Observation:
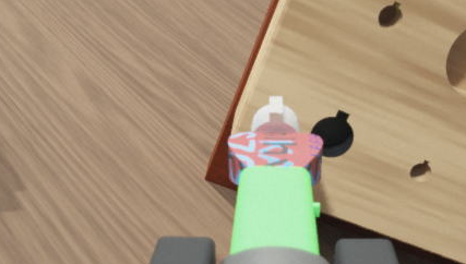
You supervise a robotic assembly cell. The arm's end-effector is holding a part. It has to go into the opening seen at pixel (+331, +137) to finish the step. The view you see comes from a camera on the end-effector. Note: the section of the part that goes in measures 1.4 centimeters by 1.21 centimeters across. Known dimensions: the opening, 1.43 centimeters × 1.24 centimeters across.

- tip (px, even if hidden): (275, 125)
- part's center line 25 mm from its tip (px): (275, 167)
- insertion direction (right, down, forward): [-0.03, -0.50, 0.87]
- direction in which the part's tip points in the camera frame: [-0.03, -0.50, 0.87]
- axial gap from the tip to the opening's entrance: 11.6 mm
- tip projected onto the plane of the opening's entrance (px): (275, 110)
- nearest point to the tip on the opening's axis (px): (335, 154)
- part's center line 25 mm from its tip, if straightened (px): (275, 167)
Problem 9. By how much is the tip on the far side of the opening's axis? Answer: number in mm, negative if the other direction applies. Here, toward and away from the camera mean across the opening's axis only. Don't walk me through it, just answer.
-9.8
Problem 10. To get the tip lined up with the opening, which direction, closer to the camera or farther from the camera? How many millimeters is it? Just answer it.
9.8 mm farther
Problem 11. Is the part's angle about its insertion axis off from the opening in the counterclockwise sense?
Yes.
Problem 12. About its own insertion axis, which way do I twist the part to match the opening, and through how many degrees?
Clockwise, through 22 degrees.
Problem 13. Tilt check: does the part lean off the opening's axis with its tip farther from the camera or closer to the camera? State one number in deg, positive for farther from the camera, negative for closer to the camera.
0
